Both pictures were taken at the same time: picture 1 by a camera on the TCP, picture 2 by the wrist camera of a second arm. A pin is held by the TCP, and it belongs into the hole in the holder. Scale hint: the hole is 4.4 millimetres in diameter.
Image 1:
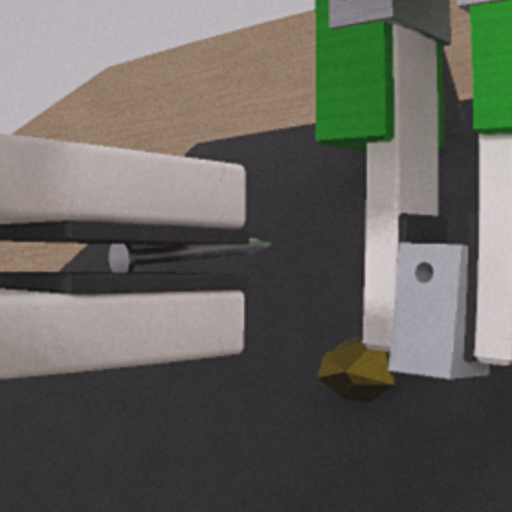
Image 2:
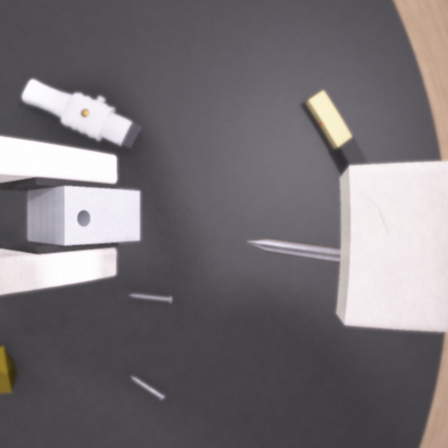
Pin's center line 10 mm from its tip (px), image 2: (305, 250)
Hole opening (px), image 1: (424, 272)
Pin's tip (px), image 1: (270, 244)
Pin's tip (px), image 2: (247, 241)
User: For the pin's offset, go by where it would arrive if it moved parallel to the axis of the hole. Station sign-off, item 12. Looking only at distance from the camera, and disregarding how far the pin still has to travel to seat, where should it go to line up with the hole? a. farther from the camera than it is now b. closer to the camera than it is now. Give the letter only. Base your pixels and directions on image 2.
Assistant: a
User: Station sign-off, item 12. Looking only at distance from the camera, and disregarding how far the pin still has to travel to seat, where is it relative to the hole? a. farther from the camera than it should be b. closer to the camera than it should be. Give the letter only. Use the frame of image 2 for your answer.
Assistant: b
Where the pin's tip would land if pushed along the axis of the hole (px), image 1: (409, 266)
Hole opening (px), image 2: (83, 218)
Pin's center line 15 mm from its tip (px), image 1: (198, 251)
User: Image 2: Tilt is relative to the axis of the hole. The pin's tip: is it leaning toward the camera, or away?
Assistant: toward
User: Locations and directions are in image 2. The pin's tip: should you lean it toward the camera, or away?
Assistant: away
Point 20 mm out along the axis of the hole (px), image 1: (373, 264)
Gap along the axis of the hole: 45.7 mm
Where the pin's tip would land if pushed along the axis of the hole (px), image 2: (80, 232)
